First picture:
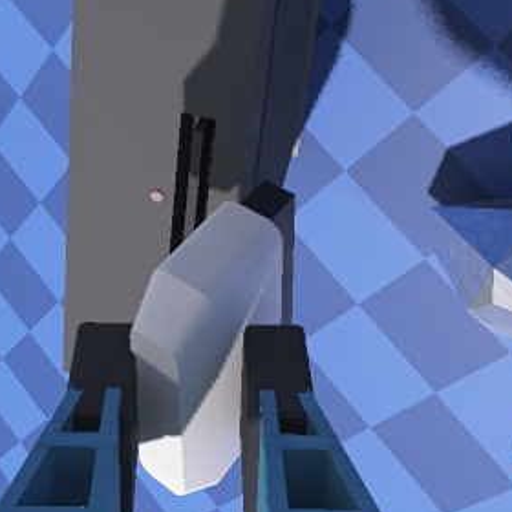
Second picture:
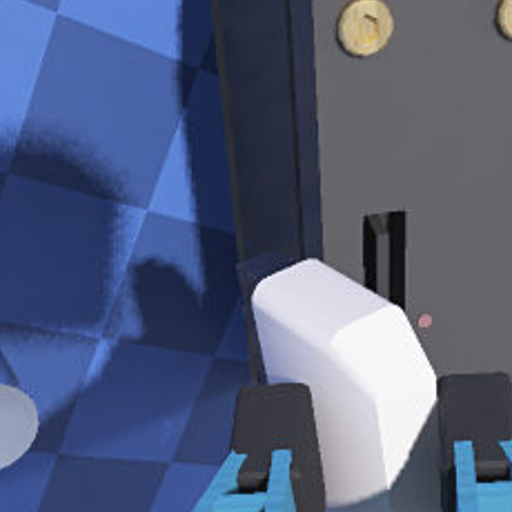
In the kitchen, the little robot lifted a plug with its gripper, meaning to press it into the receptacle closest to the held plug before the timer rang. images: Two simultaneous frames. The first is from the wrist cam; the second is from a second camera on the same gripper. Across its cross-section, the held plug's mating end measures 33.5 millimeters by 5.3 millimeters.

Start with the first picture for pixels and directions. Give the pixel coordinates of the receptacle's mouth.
(190, 203)
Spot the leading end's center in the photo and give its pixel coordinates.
(278, 273)
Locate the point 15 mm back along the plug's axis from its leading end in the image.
(219, 343)
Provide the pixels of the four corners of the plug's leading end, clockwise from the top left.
(264, 178), (296, 193), (291, 360), (263, 343)
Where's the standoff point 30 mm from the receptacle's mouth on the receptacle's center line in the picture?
(127, 350)
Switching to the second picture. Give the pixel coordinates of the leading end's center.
(277, 375)
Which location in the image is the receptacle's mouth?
(384, 325)
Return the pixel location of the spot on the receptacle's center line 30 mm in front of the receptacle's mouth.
(452, 467)
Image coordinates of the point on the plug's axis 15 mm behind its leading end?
(346, 425)
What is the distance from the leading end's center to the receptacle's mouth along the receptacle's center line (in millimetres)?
9
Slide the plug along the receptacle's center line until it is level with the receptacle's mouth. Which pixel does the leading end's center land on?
(265, 337)
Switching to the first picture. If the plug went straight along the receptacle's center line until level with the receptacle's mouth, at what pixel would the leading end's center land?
(288, 233)
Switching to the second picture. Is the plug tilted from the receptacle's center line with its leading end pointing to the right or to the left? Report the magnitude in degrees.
23 deg left
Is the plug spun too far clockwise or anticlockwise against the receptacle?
anticlockwise
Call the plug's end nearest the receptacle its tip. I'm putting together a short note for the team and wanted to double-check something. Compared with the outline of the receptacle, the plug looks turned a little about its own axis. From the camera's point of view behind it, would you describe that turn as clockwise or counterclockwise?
Counterclockwise
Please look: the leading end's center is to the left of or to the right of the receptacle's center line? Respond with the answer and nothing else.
Left
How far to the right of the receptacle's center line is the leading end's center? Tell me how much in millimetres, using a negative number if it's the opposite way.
-15
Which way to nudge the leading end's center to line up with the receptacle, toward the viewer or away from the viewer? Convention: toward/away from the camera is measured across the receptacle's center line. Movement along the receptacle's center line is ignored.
Away
